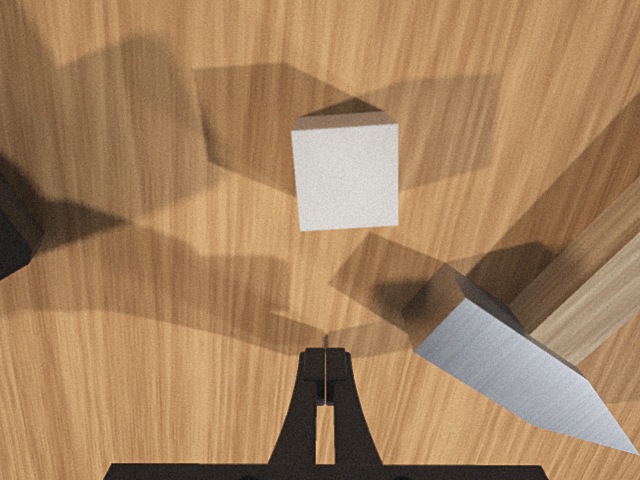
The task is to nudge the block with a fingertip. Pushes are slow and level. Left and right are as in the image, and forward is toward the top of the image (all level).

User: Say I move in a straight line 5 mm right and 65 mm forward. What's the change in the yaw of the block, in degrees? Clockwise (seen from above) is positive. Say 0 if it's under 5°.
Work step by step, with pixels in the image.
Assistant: The push goes from (325, 360) to (344, 176).
In the image, it goes mostly up.
The center of mass is at (344, 168). Projected to the push's height, it's at (343, 162).
The push's line passes through the center of mass.
Pushing up, through the center of mass, slides it with almost no turn.
Answer: 0

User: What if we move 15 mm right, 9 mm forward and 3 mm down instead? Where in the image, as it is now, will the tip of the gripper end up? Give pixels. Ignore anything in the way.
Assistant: (367, 333)

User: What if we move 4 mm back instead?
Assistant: (325, 368)

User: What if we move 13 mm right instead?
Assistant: (363, 360)

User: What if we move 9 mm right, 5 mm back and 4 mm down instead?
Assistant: (350, 363)
